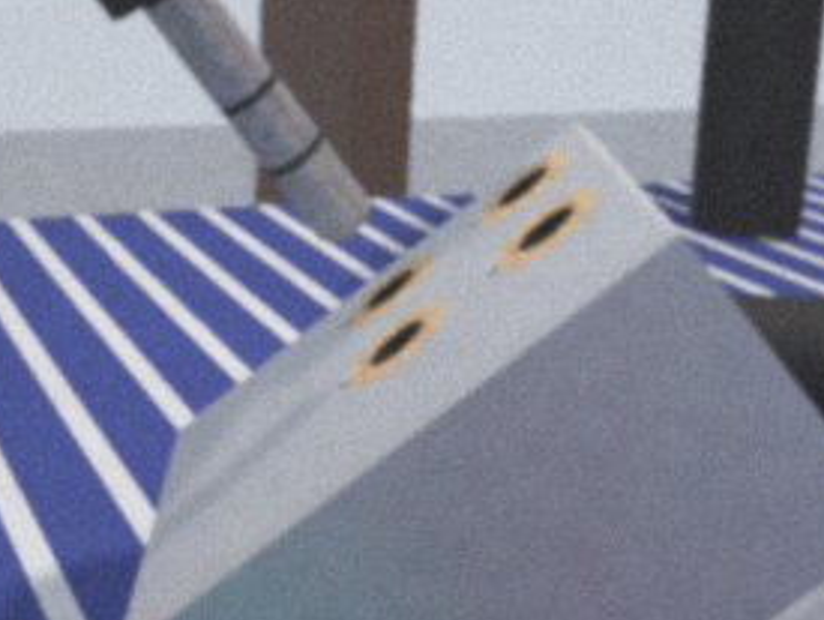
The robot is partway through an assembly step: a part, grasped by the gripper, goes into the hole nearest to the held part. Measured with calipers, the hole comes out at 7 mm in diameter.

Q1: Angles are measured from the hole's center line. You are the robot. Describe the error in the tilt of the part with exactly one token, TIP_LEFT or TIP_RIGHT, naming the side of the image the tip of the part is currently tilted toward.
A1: TIP_LEFT
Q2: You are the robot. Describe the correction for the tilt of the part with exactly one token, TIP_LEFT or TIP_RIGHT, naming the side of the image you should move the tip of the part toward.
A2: TIP_RIGHT
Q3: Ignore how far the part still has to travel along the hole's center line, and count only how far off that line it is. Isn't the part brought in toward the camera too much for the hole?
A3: No
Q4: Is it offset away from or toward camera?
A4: Away
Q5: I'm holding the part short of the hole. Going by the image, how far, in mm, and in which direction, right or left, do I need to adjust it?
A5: 4 mm, left
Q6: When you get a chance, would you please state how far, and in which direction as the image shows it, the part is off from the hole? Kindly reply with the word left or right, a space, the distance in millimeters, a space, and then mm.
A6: right 4 mm
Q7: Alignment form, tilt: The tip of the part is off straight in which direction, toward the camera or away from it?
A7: The tip is off straight by 8.5° away from the camera.
